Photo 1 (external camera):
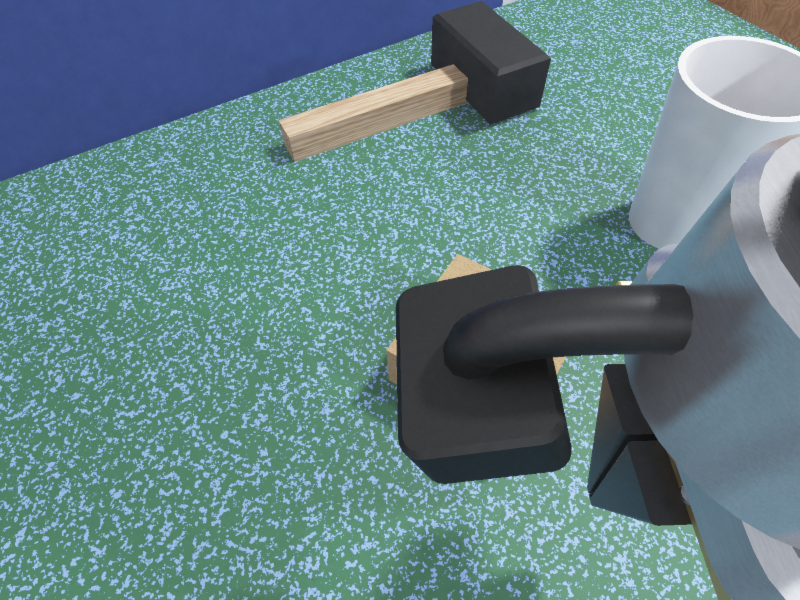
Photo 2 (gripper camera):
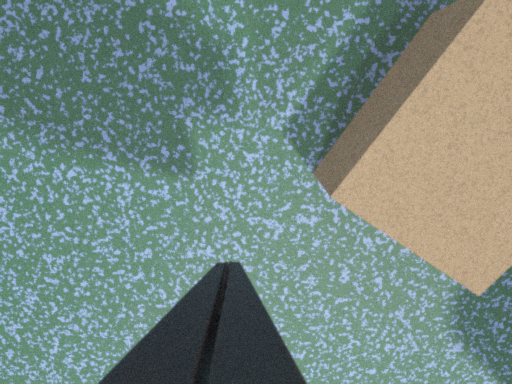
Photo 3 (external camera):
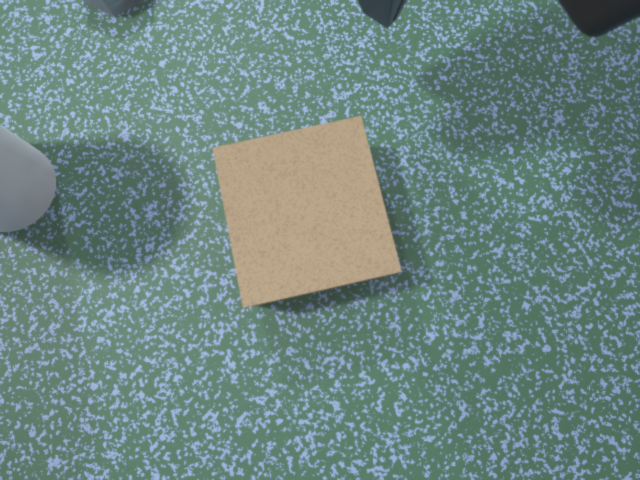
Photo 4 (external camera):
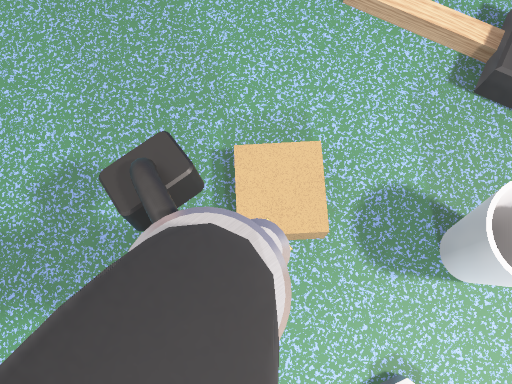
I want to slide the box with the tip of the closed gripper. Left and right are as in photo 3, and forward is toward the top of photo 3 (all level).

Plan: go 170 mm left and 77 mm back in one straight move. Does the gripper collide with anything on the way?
Yes.
